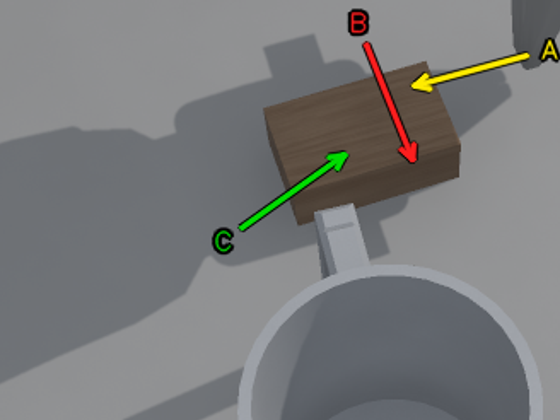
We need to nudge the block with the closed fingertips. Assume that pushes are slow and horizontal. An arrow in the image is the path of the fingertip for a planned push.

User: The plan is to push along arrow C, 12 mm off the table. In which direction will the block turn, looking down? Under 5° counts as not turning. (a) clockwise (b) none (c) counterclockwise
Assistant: b

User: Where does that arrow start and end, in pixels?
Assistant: From (241, 227) to (344, 155)
